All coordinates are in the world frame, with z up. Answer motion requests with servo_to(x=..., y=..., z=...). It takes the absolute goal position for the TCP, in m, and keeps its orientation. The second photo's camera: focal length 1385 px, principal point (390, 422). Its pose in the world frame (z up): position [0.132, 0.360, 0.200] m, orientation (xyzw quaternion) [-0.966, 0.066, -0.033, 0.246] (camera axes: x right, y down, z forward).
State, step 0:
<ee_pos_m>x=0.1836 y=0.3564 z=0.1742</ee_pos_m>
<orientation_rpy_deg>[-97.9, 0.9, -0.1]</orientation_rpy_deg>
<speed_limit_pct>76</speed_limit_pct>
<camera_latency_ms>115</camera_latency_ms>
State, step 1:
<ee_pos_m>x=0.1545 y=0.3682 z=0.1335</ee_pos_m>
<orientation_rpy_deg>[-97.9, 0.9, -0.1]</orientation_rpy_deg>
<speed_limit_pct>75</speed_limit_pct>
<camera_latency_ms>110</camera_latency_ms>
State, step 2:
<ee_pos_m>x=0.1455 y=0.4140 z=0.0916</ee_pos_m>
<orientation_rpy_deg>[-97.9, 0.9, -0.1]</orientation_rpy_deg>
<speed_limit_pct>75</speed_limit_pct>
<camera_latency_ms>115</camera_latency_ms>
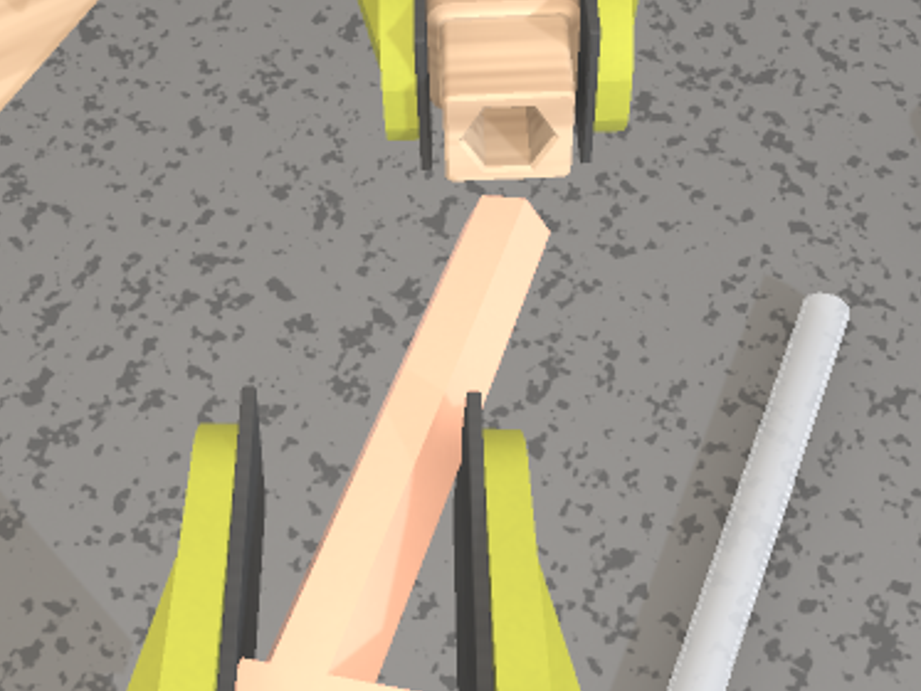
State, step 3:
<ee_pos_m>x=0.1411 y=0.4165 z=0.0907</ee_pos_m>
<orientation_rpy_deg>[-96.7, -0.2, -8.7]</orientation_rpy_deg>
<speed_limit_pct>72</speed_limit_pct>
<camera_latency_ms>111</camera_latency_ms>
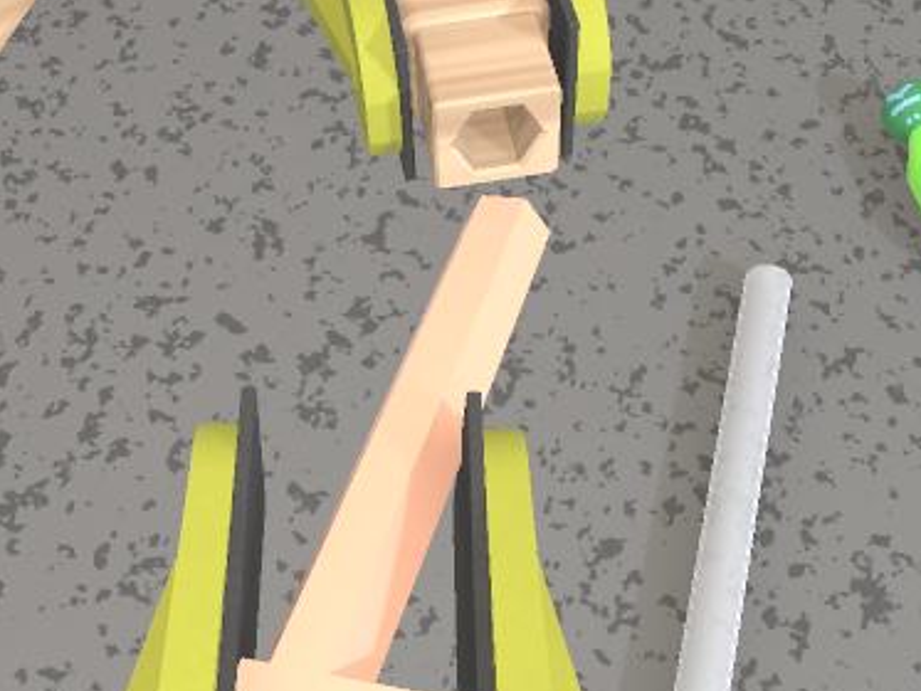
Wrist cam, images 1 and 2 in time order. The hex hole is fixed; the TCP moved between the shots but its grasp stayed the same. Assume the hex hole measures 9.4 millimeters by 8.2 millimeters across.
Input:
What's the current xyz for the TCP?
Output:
x=0.1411 y=0.4165 z=0.0907

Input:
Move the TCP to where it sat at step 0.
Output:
servo_to(x=0.1836, y=0.3564, z=0.1742)

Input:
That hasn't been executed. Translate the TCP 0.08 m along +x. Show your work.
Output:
Now at x=0.1411 y=0.4165 z=0.0907
Move by x=0.0800 y=0.0000 z=0.0000
x: 0.1411 + 0.0800 = 0.2211
y: 0.4165 + 0.0000 = 0.4165
z: 0.0907 + 0.0000 = 0.0907
Answer: servo_to(x=0.2211, y=0.4165, z=0.0907)
